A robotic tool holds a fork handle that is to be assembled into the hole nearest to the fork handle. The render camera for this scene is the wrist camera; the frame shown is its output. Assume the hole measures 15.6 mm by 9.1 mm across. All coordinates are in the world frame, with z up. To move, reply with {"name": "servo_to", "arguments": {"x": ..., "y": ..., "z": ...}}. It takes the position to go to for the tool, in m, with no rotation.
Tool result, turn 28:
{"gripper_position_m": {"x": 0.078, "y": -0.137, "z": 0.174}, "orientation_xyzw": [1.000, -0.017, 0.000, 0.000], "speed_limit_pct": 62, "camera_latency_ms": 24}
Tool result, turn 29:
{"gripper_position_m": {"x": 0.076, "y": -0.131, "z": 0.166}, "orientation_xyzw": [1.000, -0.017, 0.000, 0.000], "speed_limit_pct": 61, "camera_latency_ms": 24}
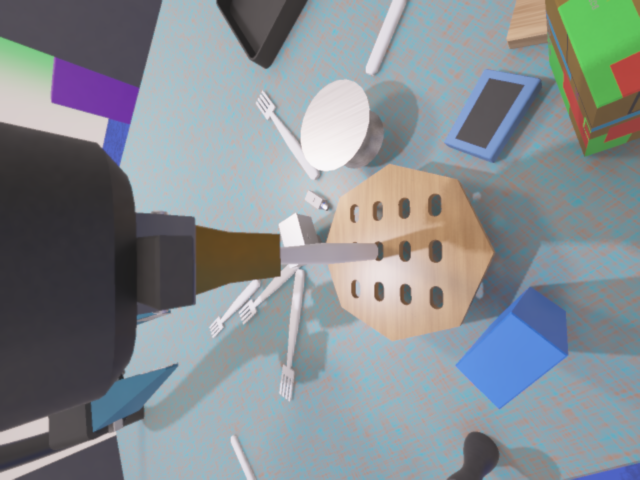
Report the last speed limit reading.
61%
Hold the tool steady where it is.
{"name": "servo_to", "arguments": {"x": 0.076, "y": -0.131, "z": 0.166}}
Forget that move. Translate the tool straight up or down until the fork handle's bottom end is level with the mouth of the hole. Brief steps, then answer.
Now at {"x": 0.076, "y": -0.131, "z": 0.166}
Move by {"x": 0.000, "y": 0.000, "z": -0.004}
x: 0.076 + 0.000 = 0.076
y: -0.131 + 0.000 = -0.131
z: 0.166 - 0.004 = 0.162
=> {"name": "servo_to", "arguments": {"x": 0.076, "y": -0.131, "z": 0.162}}
